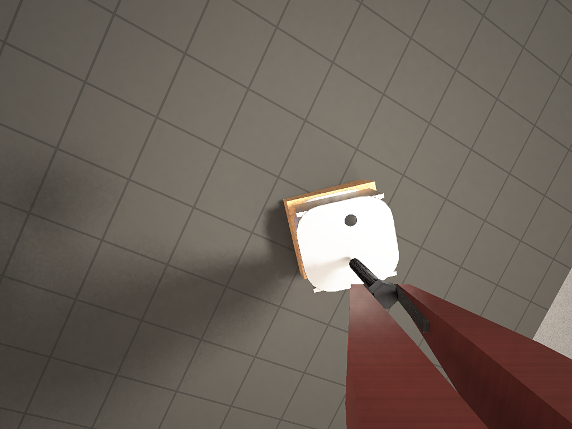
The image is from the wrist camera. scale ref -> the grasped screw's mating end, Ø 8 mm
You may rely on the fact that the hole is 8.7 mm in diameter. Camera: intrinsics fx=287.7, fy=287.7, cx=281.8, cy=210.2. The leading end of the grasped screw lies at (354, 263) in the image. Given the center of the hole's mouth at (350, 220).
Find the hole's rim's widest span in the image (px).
13
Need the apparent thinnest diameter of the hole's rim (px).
12
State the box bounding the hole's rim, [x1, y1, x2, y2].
[344, 214, 357, 226]
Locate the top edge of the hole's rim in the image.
(351, 214)
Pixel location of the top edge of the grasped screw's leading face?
(354, 258)
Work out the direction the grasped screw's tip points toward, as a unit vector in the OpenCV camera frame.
[-0.04, -0.12, 0.99]
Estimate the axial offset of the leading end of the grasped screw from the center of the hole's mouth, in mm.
7
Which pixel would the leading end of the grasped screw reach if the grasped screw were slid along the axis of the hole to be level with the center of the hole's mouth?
(352, 259)
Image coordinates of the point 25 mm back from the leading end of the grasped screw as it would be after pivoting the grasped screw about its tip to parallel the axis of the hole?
(365, 279)
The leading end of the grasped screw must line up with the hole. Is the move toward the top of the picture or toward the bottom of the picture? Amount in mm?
28 mm up
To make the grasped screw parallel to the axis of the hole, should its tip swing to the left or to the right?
Right
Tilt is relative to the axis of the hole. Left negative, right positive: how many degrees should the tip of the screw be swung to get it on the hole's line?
2°
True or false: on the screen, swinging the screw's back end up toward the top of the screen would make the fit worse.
True
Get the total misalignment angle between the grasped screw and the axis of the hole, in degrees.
5
